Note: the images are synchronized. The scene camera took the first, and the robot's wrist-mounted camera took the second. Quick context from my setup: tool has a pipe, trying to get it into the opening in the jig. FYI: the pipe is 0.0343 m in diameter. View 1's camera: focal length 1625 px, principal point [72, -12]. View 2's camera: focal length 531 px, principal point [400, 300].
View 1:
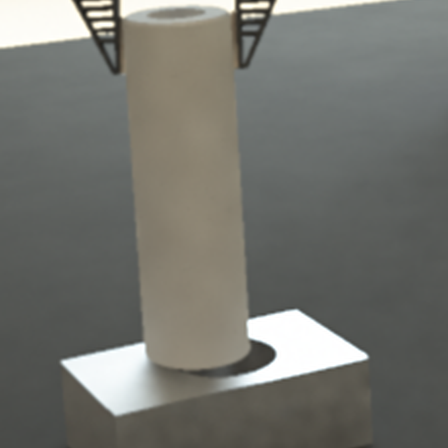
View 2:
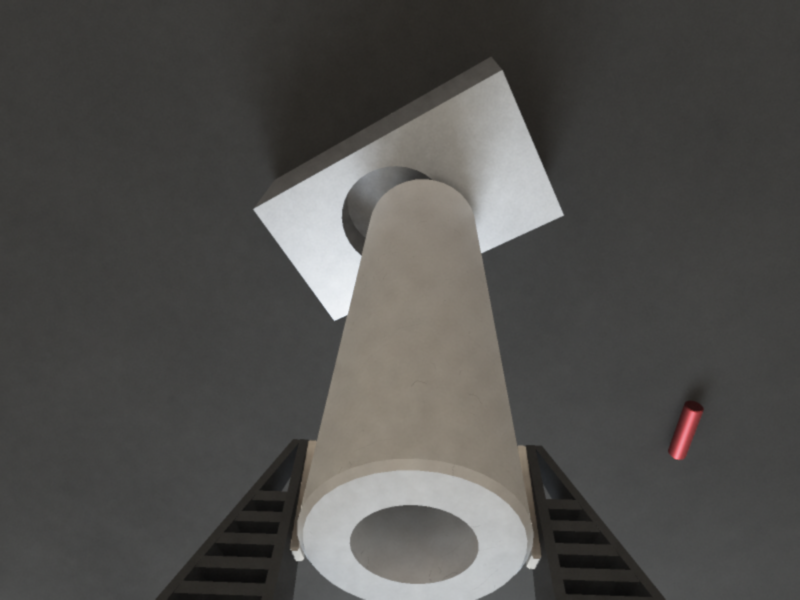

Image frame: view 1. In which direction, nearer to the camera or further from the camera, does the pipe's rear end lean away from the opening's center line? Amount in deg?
0°
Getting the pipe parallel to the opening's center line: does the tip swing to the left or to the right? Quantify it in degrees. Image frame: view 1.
0°
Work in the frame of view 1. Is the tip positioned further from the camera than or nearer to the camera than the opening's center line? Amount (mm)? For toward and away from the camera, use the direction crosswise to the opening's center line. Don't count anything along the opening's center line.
further, 3.8 mm
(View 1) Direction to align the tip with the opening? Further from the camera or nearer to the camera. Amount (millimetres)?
nearer, 3.8 mm
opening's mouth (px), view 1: [223, 355]
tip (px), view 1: [197, 348]
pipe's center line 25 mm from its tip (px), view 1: [192, 275]
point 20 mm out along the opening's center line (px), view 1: [219, 296]
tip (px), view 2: [422, 230]
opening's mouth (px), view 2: [396, 220]
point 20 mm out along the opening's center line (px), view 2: [392, 247]
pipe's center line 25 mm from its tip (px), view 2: [421, 267]
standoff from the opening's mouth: 1.4 mm
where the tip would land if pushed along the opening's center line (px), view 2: [422, 229]
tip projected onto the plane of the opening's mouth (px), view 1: [197, 352]
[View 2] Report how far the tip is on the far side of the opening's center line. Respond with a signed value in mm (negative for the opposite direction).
2.6
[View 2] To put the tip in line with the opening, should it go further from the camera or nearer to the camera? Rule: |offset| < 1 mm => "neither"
nearer
